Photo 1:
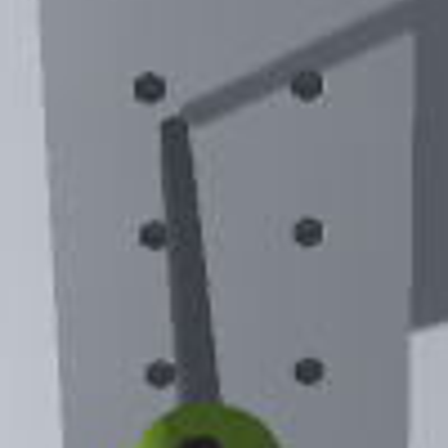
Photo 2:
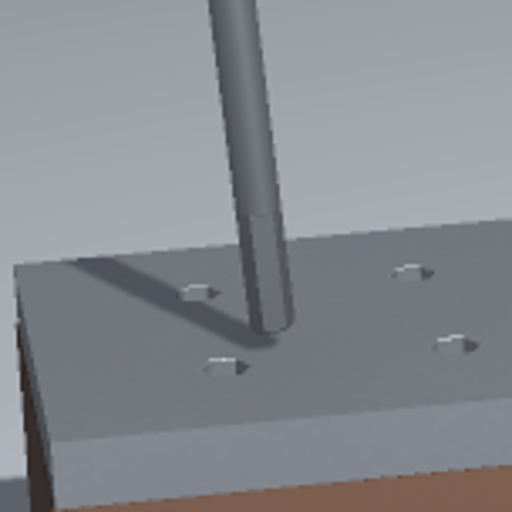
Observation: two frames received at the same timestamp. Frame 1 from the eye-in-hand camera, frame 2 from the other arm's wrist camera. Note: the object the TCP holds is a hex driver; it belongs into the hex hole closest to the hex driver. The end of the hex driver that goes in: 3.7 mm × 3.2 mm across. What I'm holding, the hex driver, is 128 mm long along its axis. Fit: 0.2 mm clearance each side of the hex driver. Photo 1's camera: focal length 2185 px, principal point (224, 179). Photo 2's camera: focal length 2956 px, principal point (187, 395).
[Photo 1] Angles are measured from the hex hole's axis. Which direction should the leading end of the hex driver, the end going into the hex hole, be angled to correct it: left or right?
right
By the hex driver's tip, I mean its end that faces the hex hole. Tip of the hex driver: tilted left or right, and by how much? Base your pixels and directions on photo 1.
Left by 2°
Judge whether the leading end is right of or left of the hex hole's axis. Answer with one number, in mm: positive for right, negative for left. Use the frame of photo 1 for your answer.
3
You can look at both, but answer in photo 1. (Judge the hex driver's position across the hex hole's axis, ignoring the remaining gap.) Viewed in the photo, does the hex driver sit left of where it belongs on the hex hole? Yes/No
No
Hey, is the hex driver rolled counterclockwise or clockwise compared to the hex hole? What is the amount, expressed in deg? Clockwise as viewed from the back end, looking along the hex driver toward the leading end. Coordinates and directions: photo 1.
Unclear from this view: somewhere between 9 deg clockwise and 24 deg counterclockwise. A closer look or another angle would help.
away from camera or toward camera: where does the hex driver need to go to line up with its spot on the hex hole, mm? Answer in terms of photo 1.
toward camera, 4 mm
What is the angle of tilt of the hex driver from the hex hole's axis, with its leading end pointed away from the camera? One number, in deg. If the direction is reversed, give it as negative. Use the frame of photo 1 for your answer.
4
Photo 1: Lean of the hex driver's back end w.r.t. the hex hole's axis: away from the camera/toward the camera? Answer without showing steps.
toward
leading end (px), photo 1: (173, 129)
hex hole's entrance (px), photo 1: (150, 88)
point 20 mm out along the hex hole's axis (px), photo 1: (145, 155)
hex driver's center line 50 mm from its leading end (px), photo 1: (189, 293)
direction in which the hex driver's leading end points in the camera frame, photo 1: [-0.05, -0.33, 0.94]
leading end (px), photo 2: (273, 327)
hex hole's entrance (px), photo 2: (225, 367)
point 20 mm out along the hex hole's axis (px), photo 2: (212, 125)
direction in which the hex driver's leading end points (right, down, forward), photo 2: [0.13, 0.94, 0.33]
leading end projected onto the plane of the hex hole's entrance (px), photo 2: (274, 350)
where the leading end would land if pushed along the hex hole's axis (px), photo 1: (174, 123)
